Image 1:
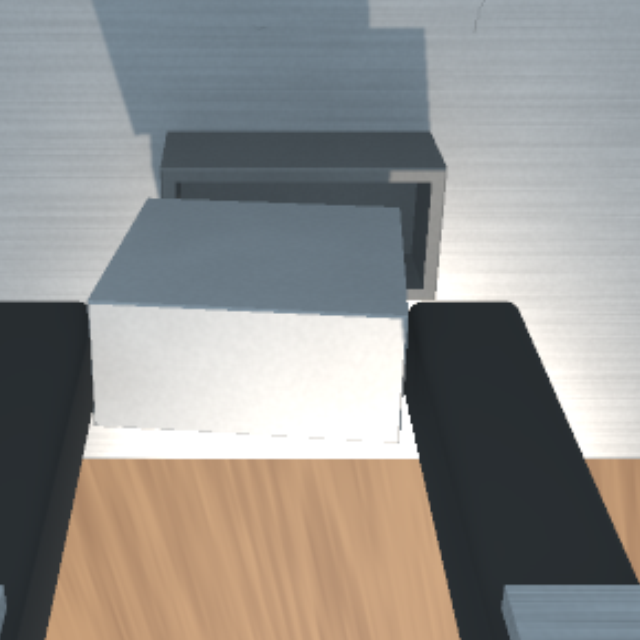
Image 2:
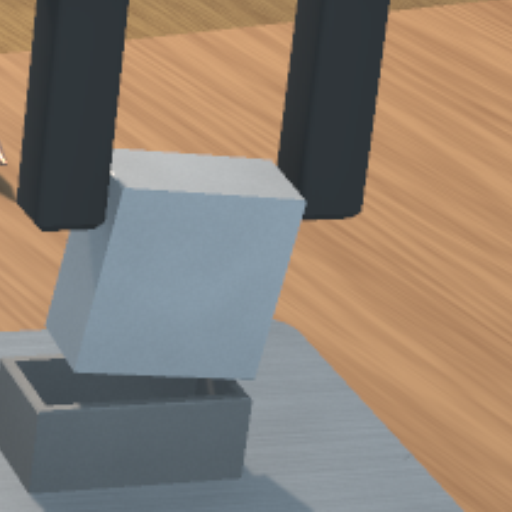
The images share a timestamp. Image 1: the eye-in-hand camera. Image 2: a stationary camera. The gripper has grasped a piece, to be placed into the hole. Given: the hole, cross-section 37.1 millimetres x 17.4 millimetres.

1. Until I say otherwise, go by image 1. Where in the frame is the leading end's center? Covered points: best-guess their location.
(271, 255)

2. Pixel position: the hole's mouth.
(302, 237)

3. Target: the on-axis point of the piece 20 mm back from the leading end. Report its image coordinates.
(258, 311)

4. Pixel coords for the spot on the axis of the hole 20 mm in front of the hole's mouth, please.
(309, 300)

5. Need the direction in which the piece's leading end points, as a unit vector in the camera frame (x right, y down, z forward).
[0.11, -0.37, 0.92]

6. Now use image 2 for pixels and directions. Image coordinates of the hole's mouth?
(125, 377)

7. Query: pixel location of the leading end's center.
(149, 354)

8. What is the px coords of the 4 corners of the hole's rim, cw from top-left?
(14, 361), (201, 350), (237, 393), (45, 405)

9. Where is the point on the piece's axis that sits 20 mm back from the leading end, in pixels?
(176, 257)

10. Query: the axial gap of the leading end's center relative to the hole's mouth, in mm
3.9 mm

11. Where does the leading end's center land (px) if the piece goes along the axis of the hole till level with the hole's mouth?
(146, 373)

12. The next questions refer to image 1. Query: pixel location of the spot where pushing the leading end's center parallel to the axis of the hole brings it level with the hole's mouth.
(271, 243)

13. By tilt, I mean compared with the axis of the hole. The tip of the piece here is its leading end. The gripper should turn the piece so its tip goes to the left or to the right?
So the tip goes to the left.

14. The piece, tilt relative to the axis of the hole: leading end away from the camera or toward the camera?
Away

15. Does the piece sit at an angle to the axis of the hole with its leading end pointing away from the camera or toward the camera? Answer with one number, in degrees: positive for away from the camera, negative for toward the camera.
4.7

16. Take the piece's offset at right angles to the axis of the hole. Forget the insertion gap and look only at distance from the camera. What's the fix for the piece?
Move it toward the camera.

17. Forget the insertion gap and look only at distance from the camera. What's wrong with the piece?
Too far from the camera.
